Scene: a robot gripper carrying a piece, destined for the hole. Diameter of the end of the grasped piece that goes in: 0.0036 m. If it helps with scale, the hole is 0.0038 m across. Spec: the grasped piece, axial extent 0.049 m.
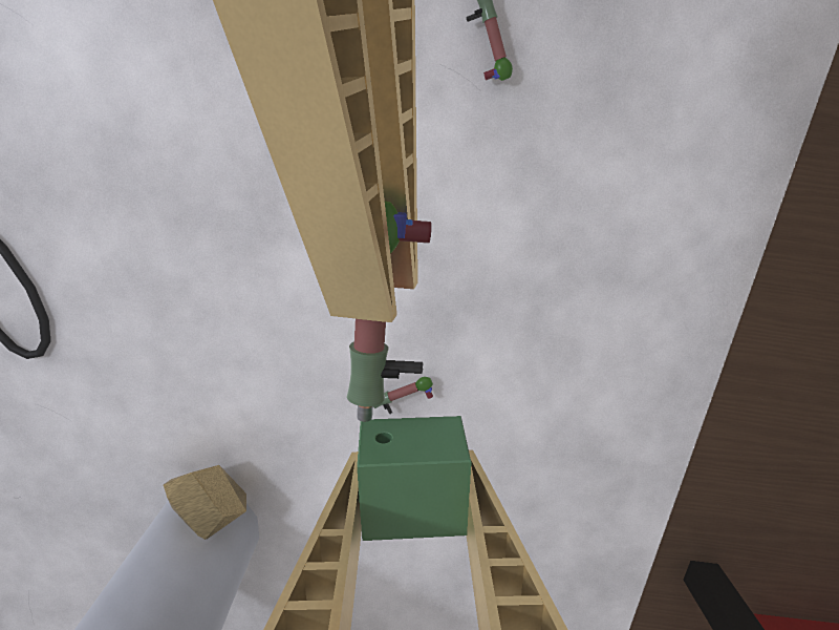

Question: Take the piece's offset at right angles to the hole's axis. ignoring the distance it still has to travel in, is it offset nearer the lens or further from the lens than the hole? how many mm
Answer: further from the lens, 2 mm
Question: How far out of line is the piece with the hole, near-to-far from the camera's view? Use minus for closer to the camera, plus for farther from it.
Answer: +2 mm
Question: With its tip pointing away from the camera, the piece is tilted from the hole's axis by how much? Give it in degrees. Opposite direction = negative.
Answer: -6
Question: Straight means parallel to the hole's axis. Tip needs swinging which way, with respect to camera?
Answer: Away from the camera.
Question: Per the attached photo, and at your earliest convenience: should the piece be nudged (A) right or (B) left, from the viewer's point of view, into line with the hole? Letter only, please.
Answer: A
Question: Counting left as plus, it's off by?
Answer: 4 mm
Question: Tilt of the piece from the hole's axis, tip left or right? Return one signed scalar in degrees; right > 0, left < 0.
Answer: -6
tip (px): (364, 417)
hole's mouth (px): (383, 437)
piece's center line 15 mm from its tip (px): (368, 358)
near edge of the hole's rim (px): (384, 442)
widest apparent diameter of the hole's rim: 16 px
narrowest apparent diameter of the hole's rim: 11 px
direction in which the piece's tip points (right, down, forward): [-0.09, 0.94, 0.33]
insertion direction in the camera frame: [0.00, 0.90, 0.44]
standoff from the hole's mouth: 4 mm
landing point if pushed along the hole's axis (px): (365, 433)
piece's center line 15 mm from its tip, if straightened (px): (361, 361)
